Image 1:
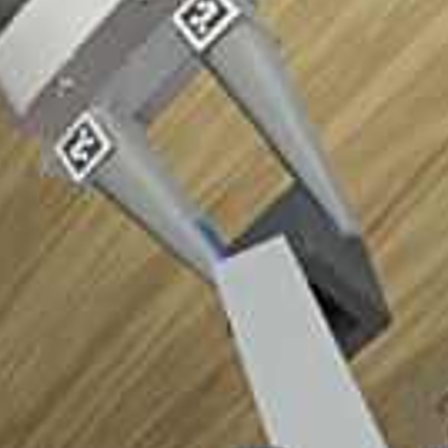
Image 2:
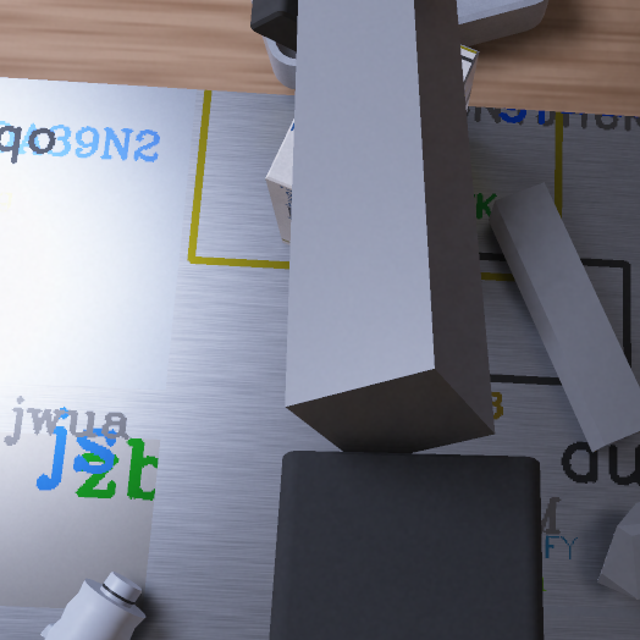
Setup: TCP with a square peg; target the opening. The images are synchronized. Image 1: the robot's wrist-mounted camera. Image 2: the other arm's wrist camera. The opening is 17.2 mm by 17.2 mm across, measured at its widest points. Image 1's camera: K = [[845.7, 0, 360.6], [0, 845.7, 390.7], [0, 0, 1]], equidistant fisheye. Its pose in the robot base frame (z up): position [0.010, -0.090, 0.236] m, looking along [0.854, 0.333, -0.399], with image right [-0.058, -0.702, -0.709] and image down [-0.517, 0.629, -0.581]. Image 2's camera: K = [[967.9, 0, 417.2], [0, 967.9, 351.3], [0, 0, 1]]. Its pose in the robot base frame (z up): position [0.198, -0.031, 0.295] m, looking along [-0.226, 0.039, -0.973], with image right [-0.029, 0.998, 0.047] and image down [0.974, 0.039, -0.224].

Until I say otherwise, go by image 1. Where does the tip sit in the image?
(260, 279)

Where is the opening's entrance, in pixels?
(310, 326)

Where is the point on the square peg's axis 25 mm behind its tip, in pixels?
(287, 346)

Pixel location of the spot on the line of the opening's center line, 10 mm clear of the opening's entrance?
(315, 349)

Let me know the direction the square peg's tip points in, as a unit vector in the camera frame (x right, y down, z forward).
[-0.31, -0.63, 0.71]

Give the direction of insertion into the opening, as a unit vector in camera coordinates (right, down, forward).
[-0.15, -0.59, 0.79]

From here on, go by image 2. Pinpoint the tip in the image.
(393, 421)

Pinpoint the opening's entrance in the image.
(410, 482)

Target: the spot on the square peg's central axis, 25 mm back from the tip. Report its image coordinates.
(388, 233)

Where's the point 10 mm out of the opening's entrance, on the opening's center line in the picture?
(412, 404)

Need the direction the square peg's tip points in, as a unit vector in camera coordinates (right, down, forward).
[0.04, 0.86, -0.51]

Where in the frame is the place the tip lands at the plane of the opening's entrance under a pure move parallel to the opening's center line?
(393, 442)

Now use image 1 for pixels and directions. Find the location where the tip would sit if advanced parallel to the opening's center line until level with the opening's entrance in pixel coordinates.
(260, 274)

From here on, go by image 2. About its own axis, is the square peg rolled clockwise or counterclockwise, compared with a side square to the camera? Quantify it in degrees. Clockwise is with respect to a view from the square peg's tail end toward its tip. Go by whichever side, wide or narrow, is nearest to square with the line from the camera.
25° clockwise

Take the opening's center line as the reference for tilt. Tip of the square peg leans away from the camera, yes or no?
No

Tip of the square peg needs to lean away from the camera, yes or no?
Yes

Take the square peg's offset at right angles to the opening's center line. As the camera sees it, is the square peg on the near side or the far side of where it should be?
the near side

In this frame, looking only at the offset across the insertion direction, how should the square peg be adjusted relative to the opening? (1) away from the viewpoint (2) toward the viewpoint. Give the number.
1

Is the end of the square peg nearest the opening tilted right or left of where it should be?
right

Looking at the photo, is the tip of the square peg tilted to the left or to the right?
To the right.

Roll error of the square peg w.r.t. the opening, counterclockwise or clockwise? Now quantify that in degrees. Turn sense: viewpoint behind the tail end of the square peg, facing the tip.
25° clockwise

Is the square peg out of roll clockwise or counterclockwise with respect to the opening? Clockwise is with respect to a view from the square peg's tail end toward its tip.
Clockwise

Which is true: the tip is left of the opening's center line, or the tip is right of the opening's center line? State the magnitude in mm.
2.1 mm left
